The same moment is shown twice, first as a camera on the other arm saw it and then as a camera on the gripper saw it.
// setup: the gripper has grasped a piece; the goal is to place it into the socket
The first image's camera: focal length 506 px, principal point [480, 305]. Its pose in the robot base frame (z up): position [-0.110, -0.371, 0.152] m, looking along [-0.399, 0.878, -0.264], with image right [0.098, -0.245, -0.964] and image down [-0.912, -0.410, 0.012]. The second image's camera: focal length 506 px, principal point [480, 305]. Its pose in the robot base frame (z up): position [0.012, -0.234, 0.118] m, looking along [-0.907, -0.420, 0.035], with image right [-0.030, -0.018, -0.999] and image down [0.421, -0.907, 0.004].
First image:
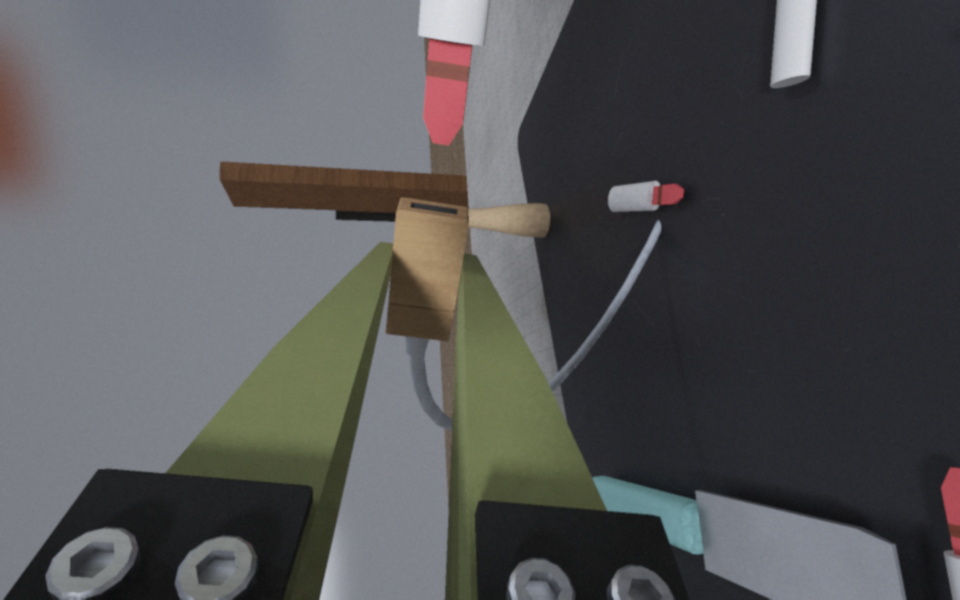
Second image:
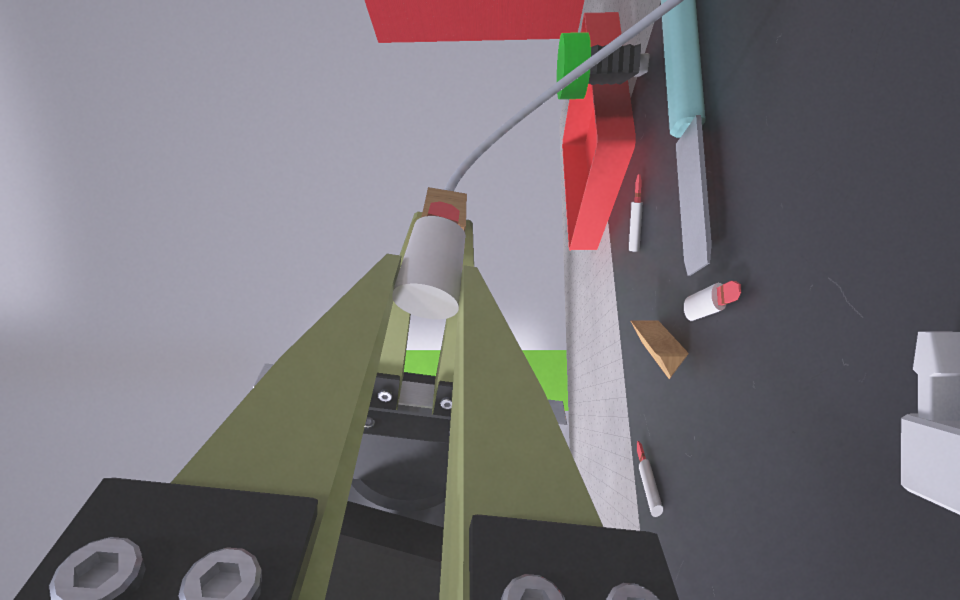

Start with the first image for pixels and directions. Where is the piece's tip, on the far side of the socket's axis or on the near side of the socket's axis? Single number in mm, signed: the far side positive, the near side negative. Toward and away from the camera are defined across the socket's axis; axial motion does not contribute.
12.9

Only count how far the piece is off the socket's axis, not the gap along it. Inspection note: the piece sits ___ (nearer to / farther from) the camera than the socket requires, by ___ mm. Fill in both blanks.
Farther from, 12.9 mm

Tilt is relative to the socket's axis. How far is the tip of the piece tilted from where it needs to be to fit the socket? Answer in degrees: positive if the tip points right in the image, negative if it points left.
+1.7°

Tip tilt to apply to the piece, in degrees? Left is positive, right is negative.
+1.7°

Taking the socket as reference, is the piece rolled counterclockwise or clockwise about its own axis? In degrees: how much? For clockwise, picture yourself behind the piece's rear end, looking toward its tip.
6.0 deg clockwise

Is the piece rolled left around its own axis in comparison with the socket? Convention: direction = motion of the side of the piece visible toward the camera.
Yes

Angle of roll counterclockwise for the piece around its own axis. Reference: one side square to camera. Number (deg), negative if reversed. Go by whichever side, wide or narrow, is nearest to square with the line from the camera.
-6.5

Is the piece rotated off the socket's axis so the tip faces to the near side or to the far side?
Near side

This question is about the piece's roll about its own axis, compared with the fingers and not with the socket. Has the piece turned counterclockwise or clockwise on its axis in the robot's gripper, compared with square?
Clockwise

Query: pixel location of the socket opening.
[434, 208]

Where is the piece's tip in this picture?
[441, 143]

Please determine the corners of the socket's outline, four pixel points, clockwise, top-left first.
[411, 202], [457, 209], [457, 214], [409, 207]

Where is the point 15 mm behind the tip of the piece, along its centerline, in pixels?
[449, 61]

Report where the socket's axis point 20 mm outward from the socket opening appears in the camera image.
[448, 95]

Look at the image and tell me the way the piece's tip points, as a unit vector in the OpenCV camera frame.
[-0.14, 0.86, 0.48]

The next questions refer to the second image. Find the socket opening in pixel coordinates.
[441, 234]

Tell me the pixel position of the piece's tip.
[445, 204]

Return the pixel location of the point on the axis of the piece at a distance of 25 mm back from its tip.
[437, 242]

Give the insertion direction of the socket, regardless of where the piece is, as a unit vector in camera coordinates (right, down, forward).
[-0.01, -0.54, 0.84]

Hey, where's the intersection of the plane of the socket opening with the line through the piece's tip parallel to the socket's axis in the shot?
[447, 192]

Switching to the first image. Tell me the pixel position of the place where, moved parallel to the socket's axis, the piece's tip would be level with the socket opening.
[435, 186]

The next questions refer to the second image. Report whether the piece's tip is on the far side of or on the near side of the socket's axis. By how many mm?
12.9 mm to the near side

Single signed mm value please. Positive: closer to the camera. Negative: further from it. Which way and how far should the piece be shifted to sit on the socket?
-12.9
